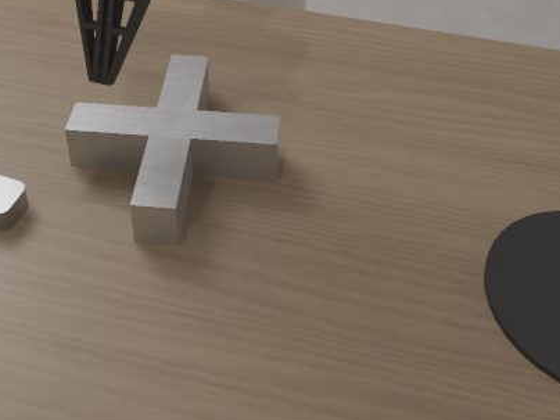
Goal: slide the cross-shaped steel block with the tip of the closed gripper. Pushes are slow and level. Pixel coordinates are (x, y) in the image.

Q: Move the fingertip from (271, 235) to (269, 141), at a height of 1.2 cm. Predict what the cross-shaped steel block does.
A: It slides, and turns counterclockwise by about 25° (seen from above).
